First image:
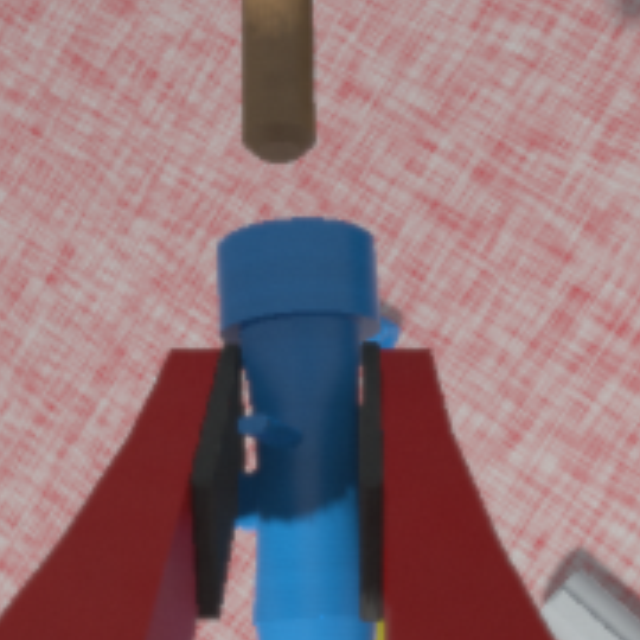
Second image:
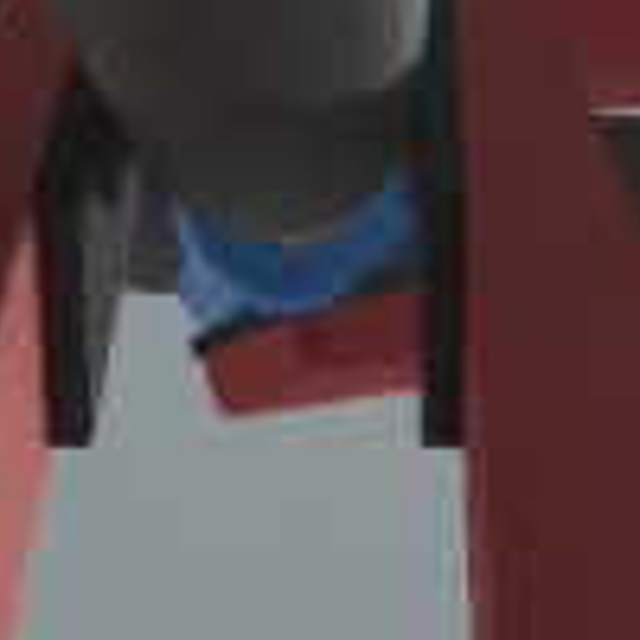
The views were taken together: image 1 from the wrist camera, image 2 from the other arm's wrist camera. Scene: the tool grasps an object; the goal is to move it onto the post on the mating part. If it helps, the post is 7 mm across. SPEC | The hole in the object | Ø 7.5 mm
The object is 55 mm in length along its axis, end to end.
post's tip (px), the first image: [279, 153]
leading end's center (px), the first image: [295, 242]
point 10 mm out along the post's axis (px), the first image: [280, 250]
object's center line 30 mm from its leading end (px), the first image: [313, 573]
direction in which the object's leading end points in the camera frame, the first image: [-0.06, -0.97, 0.22]
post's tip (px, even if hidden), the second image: [292, 191]
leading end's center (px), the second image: [292, 190]
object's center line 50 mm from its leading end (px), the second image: [241, 272]
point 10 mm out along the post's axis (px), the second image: [297, 212]
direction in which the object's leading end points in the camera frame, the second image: [0.12, -0.25, -0.96]
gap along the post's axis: 9.3 mm
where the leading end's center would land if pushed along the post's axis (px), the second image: [287, 170]
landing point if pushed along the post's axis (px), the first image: [294, 151]
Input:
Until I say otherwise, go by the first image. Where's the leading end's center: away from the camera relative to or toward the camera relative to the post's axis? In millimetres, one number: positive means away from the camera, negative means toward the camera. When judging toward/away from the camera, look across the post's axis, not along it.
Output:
-0.2
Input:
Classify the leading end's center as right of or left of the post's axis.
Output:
right
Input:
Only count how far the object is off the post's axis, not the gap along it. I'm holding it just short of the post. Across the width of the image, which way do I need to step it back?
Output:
To the left.
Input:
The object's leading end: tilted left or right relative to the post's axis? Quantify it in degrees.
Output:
left, 2°
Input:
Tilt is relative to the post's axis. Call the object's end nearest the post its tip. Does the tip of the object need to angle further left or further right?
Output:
Further right
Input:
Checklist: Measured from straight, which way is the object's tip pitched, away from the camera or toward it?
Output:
The tip is pitched 6° toward the camera.
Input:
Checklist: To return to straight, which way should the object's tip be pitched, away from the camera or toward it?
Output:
The tip should be pitched 6° away from the camera.
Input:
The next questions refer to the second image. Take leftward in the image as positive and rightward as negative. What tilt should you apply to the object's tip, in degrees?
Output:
7°
